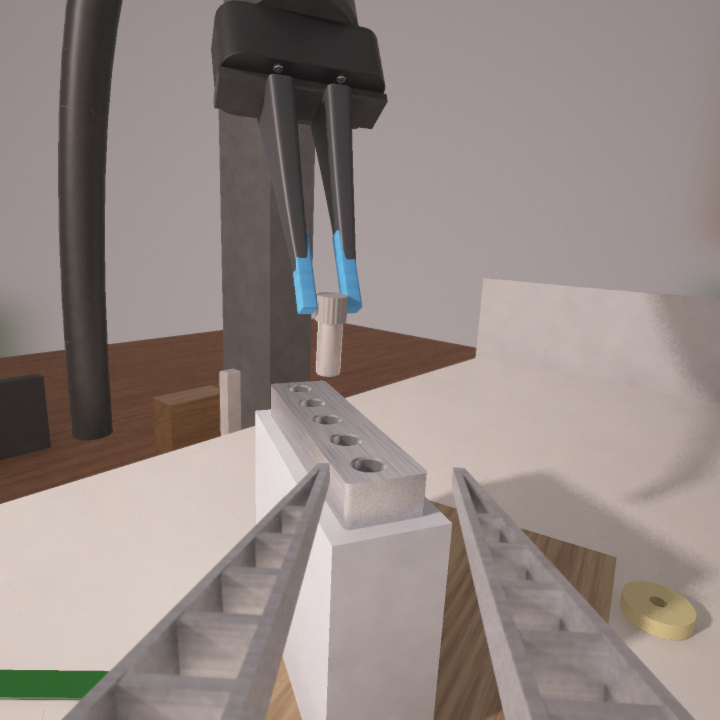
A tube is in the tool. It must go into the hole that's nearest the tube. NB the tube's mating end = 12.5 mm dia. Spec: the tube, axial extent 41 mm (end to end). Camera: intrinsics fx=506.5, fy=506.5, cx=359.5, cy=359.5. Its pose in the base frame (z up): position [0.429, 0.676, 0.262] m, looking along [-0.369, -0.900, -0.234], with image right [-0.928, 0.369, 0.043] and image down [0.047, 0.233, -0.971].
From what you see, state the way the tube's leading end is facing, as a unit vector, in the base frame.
[0.01, -0.07, -1.00]
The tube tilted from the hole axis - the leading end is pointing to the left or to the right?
Left
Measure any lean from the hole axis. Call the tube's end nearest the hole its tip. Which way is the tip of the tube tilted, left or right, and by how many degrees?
Left, 2 degrees
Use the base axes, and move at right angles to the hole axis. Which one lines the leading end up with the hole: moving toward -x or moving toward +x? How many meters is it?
0.0005 m -x
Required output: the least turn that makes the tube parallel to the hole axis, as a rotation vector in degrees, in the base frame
[4, 0, 0]
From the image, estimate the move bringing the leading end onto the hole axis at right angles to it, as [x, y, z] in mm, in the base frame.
[-0.5, -0.5, 0.0]
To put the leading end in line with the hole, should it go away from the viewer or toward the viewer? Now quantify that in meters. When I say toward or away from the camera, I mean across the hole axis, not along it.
0.0006 m away
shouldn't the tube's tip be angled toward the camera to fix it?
yes
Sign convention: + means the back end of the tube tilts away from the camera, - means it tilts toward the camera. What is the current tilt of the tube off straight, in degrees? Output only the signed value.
-4
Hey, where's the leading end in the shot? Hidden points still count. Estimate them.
[327, 373]
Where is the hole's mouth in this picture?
[326, 419]
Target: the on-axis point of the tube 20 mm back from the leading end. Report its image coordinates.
[329, 335]
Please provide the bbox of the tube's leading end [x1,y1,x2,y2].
[316, 369, 338, 376]
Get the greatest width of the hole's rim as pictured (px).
26
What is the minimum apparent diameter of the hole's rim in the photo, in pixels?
9
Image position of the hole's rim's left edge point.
[313, 418]
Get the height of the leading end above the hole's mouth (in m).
0.0254
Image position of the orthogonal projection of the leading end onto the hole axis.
[328, 372]
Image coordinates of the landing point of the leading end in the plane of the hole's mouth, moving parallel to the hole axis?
[326, 419]
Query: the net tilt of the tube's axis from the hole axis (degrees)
4
